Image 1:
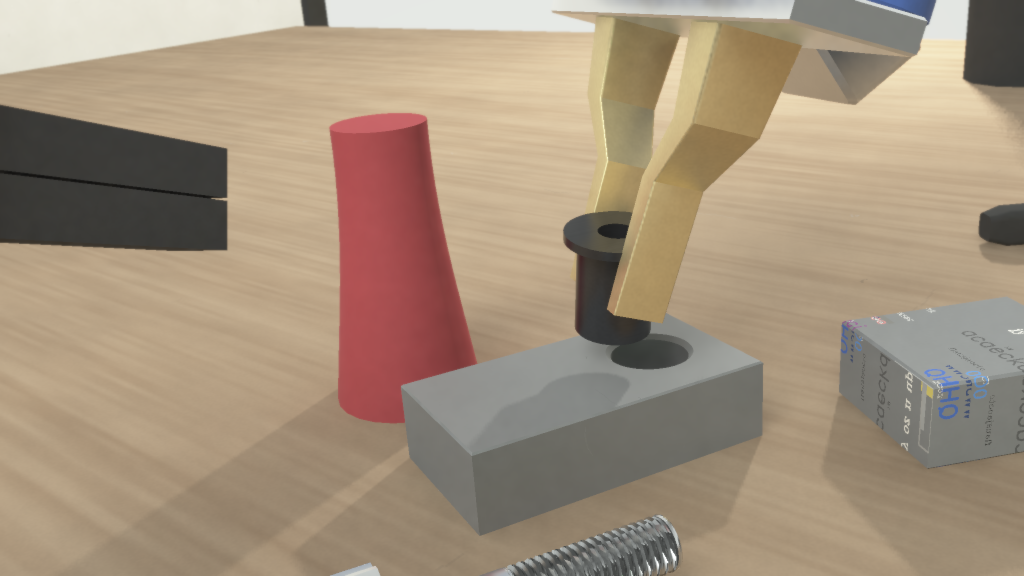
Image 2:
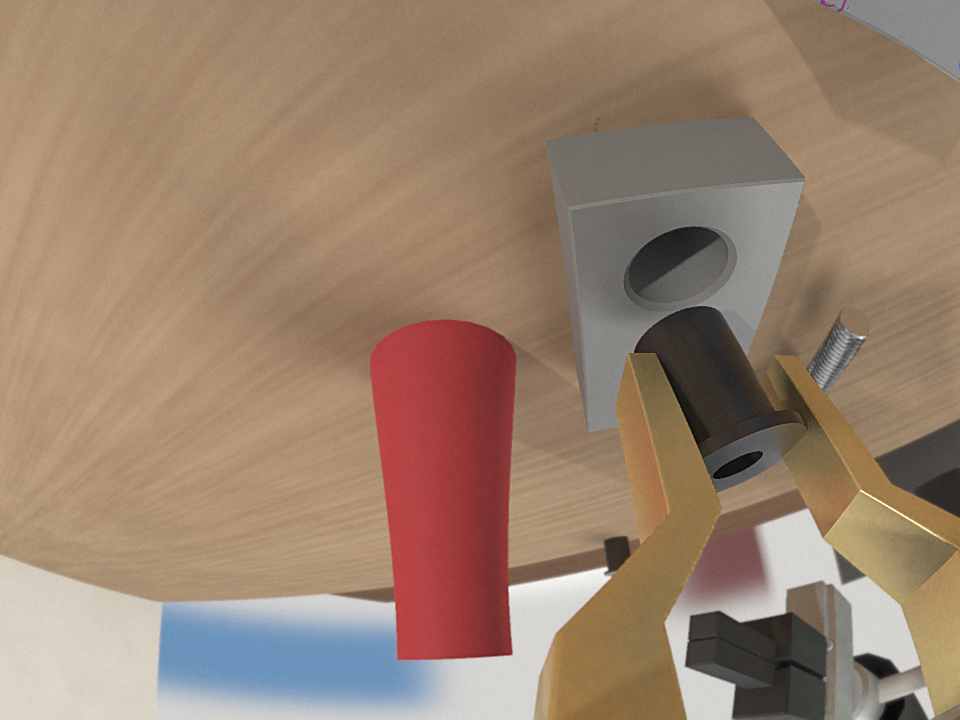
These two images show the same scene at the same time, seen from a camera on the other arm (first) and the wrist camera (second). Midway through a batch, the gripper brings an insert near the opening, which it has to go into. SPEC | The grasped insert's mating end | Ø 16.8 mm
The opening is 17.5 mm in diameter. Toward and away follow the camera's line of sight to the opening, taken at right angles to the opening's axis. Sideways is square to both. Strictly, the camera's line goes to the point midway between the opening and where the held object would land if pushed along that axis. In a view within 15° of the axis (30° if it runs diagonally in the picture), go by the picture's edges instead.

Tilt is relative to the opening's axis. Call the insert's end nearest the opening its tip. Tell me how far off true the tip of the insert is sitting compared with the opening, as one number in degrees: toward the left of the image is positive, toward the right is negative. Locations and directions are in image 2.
7°
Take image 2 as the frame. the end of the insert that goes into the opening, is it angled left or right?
left
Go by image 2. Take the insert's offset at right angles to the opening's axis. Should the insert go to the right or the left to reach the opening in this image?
The right
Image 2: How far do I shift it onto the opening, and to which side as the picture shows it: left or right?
4.4 mm to the right
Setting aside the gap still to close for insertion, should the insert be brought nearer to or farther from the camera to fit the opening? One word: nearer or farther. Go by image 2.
nearer
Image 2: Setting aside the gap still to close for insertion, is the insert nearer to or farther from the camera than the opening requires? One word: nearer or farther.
farther
